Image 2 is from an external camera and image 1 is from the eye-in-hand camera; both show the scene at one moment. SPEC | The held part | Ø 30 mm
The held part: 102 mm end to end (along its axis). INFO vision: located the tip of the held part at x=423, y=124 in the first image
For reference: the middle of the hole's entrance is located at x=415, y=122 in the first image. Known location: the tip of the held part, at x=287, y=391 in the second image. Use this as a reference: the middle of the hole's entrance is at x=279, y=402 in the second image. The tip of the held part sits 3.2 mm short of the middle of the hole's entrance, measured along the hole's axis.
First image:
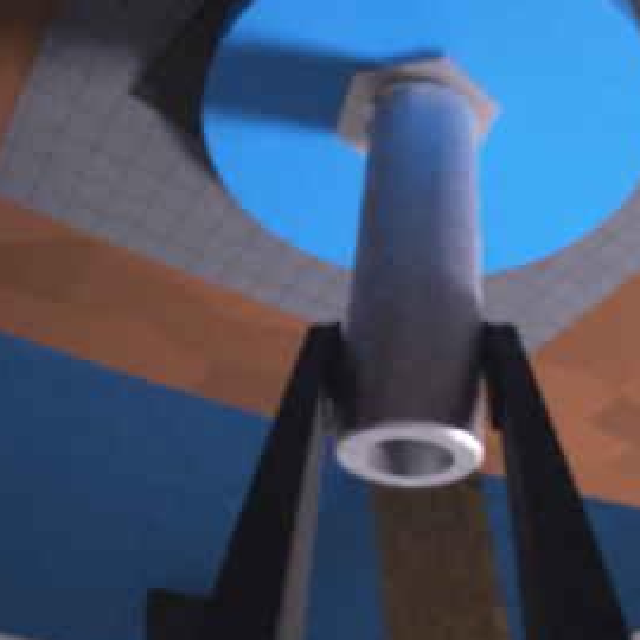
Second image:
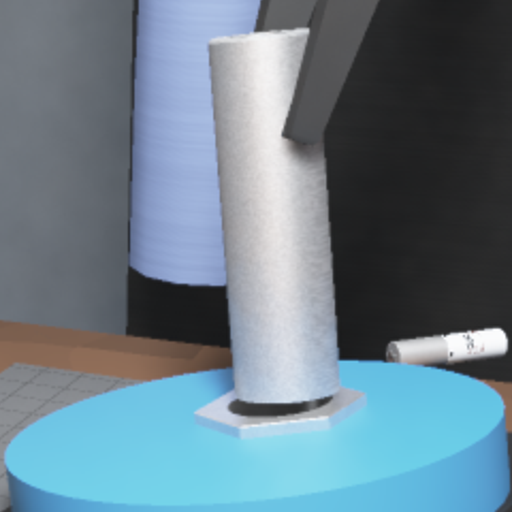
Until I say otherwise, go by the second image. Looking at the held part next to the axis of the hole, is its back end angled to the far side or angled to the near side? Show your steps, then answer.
If it were straight, the held part would be seen about 75° from end-on
It's seen about 78° from end-on
Its back end leans 78 - 75 = 3° to the far side, so its tip points to the near side
Final answer: far side
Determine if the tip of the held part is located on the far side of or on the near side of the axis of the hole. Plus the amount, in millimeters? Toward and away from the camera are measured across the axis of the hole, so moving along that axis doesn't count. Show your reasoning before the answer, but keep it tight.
The second image: tip at x=287, y=391, hole at x=279, y=402
The first image: tip at x=423, y=124, hole at x=415, y=122
Let g be the gap along the axis, d the offset away from the second image's camera, and s the offset to the right in the second image
s ≈ 2.6 mm
In the second image it looks 2.7 mm out along the axis: 0.97 g + 0.26 d = 2.7
In the first image it looks 2.2 mm across the axis (right is positive): -0.94 d + 0.34 s = 2.2
Solving: g = 3.2 mm, d = -1.4 mm
Final answer: 1.4 mm to the near side
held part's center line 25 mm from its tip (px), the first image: x=420, y=185
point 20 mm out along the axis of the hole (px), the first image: x=415, y=171
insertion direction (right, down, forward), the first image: [0.01, -0.82, 0.58]
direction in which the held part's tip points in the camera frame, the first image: [0.04, -0.79, 0.62]
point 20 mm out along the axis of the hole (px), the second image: x=272, y=335
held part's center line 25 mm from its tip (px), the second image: x=281, y=306
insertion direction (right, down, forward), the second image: [0.15, 0.96, 0.24]
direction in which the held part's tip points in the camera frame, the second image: [0.11, 0.97, 0.20]
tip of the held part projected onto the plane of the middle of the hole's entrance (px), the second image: x=288, y=402
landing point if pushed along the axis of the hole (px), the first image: x=423, y=117
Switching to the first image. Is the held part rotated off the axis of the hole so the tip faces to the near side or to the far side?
far side
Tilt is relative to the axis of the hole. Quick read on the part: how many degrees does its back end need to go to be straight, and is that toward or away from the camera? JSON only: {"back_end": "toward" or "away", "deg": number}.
{"back_end": "away", "deg": 3}
